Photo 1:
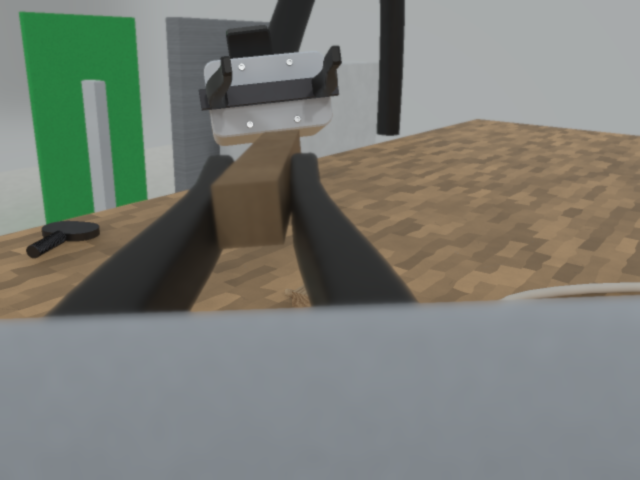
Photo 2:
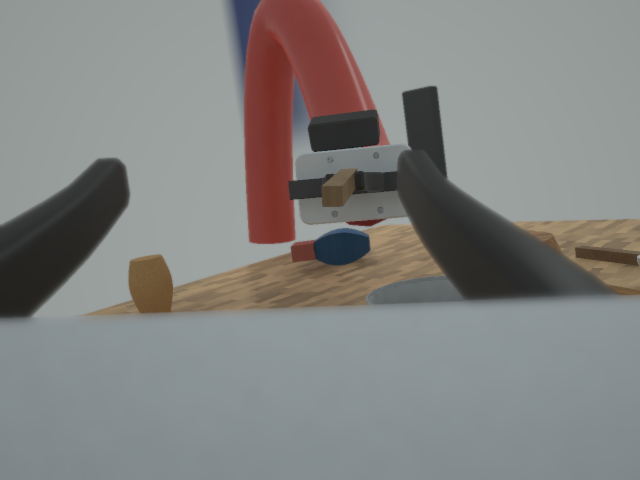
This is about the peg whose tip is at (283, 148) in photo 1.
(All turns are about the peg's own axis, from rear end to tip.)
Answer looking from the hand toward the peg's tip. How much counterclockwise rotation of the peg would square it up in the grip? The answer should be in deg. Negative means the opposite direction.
-3.3
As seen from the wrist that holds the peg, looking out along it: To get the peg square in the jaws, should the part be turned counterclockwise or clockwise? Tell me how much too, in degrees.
3.3° clockwise
